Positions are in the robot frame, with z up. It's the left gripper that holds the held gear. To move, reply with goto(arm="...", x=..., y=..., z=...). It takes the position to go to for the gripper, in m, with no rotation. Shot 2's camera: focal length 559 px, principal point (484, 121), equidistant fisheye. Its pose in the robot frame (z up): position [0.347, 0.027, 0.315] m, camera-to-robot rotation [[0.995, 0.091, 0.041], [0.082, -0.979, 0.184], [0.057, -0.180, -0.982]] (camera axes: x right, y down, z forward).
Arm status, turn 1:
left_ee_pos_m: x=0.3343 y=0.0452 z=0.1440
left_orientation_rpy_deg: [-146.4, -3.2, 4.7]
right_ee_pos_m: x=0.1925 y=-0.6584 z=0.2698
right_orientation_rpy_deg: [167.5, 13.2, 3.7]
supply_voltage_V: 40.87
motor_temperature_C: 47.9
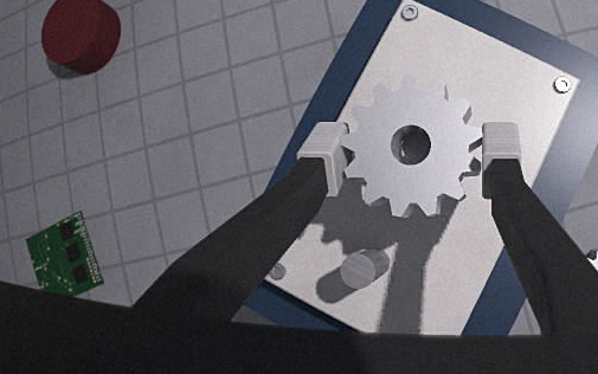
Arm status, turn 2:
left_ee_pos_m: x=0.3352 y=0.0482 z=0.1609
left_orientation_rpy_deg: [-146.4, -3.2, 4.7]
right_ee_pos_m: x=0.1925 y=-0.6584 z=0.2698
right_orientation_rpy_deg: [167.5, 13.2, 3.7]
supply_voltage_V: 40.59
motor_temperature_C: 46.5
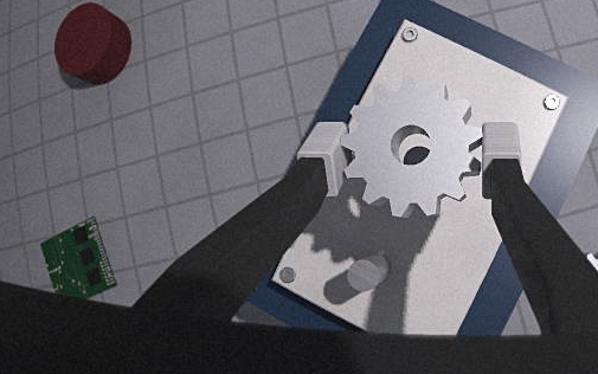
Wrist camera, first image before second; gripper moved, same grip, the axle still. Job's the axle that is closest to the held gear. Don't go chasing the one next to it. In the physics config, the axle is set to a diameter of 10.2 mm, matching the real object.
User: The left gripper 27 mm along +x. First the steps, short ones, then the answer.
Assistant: Now at x=0.3352 y=0.0482 z=0.1609
Move by x=0.0270 y=0.0000 z=0.0000
x: 0.3352 + 0.0270 = 0.3622
y: 0.0482 + 0.0000 = 0.0482
z: 0.1609 + 0.0000 = 0.1609
Answer: goto(arm="left", x=0.3622, y=0.0482, z=0.1609)
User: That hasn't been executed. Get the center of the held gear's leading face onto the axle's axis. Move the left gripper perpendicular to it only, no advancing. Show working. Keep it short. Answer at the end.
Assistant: Now at x=0.3352 y=0.0482 z=0.1609
Move by x=-0.0005 y=-0.0006 z=0.0000
x: 0.3352 - 0.0005 = 0.3347
y: 0.0482 - 0.0006 = 0.0476
z: 0.1609 + 0.0000 = 0.1609
Answer: goto(arm="left", x=0.3347, y=0.0476, z=0.1609)
